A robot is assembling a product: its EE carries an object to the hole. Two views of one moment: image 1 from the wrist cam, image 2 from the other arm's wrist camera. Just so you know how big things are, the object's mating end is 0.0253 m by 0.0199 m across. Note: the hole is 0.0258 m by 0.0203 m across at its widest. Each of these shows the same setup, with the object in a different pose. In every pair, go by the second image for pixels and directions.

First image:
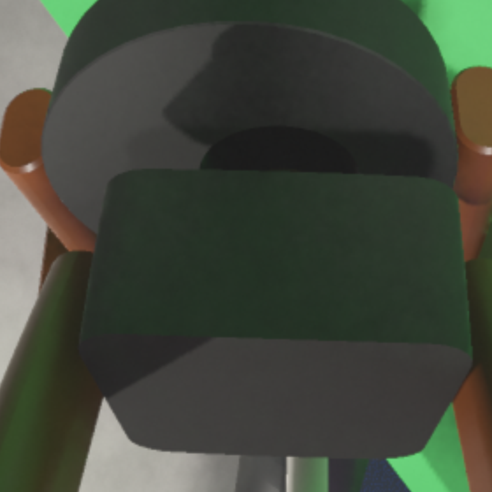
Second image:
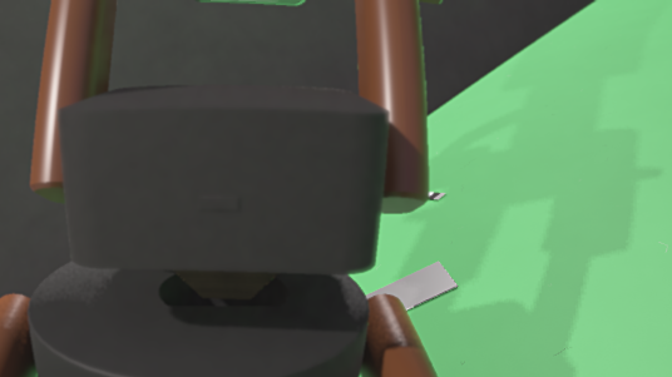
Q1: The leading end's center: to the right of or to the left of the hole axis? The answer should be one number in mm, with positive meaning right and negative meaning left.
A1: 1

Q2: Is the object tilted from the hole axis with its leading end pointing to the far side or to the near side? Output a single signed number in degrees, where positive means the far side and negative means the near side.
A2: 0

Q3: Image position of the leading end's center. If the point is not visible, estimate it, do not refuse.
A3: (227, 291)

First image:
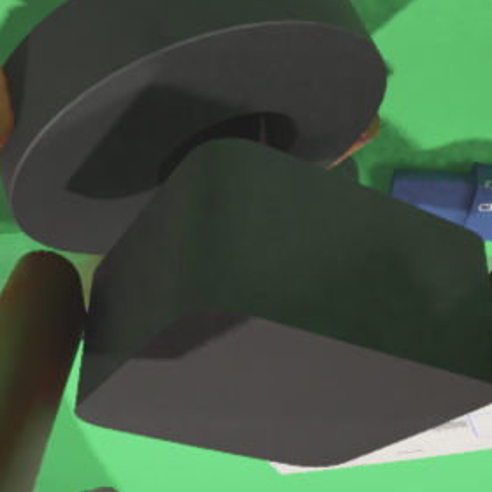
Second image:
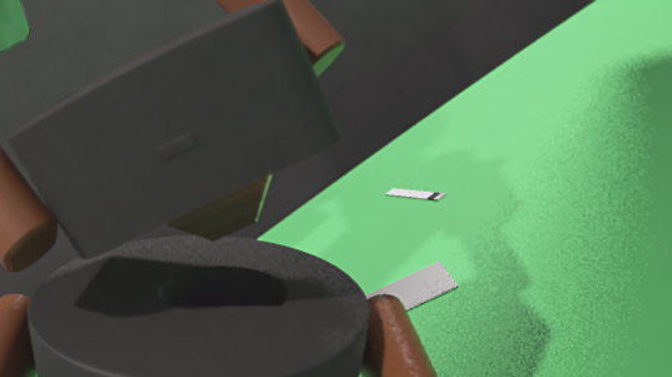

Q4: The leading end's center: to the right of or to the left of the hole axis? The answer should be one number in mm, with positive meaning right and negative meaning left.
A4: 2

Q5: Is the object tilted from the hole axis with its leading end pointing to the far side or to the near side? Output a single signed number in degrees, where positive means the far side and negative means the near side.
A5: 5

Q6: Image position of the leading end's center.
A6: (233, 226)

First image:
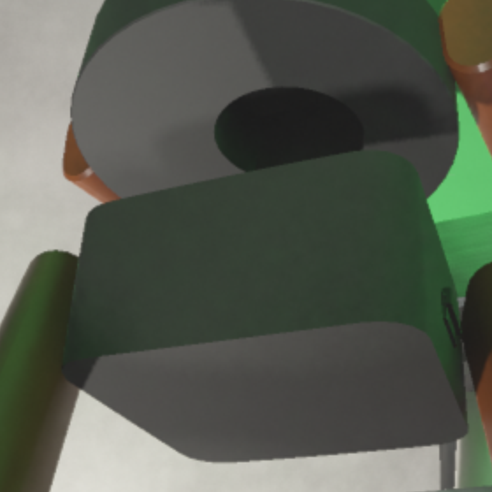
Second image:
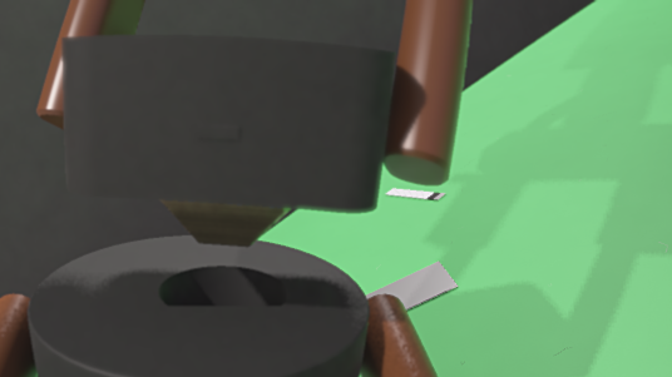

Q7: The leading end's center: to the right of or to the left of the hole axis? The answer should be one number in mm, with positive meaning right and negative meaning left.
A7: 0

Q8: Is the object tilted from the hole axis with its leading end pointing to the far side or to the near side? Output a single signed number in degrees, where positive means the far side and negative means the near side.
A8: 1

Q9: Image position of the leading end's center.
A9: (224, 239)

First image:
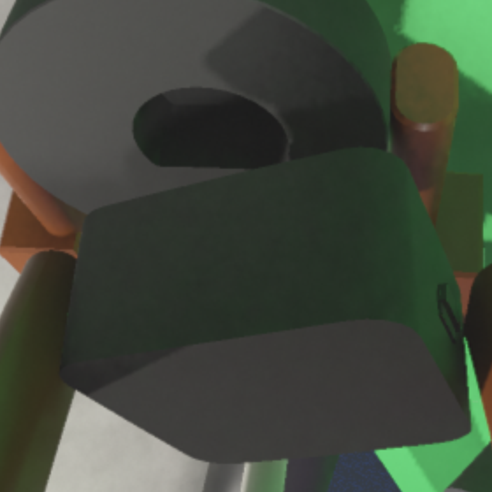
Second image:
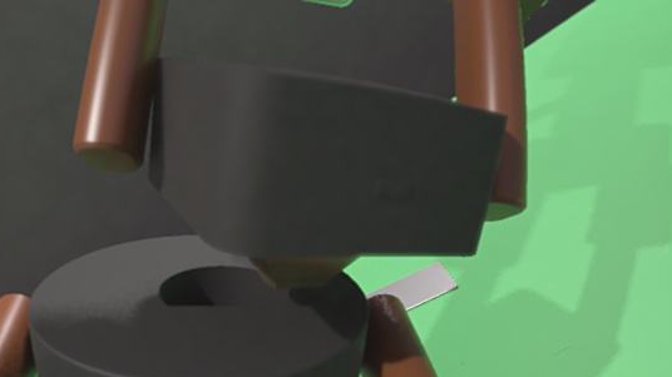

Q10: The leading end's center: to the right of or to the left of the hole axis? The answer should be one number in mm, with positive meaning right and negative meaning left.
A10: 13

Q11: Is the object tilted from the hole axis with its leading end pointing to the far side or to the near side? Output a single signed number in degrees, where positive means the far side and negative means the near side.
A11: -1

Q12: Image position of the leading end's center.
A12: (291, 280)

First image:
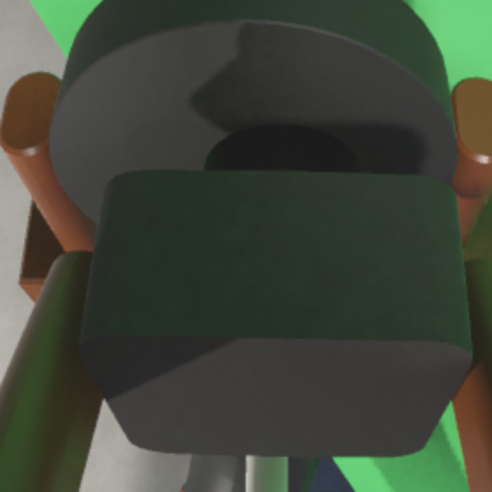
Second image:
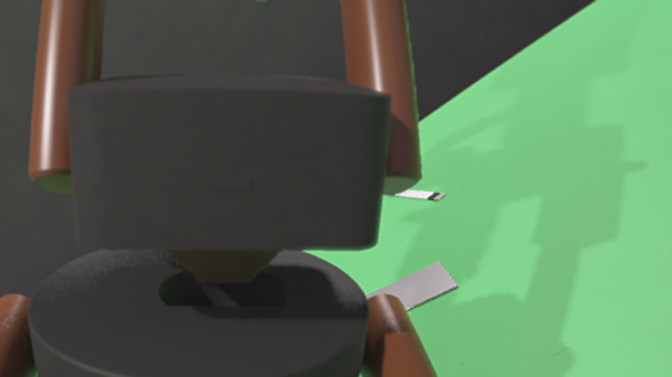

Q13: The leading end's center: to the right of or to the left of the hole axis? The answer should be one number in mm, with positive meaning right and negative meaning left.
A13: 0

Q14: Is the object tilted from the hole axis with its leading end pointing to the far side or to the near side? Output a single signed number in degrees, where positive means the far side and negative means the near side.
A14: 0

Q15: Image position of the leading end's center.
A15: (223, 276)

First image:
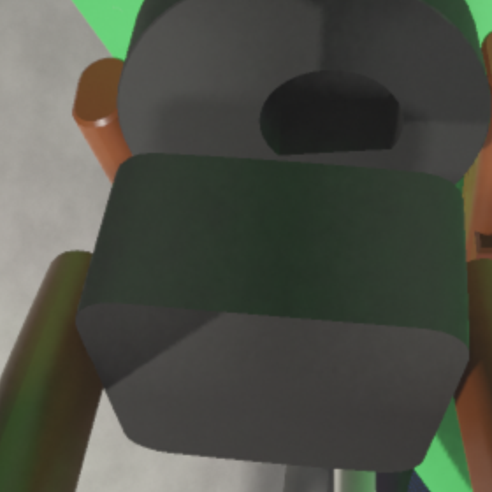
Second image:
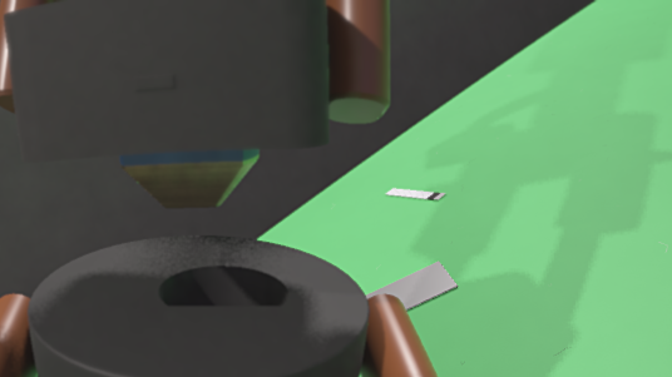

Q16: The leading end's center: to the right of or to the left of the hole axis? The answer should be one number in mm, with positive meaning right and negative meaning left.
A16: -6

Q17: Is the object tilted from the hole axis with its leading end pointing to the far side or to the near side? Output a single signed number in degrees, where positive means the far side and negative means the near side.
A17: 0

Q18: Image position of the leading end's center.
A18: (193, 203)
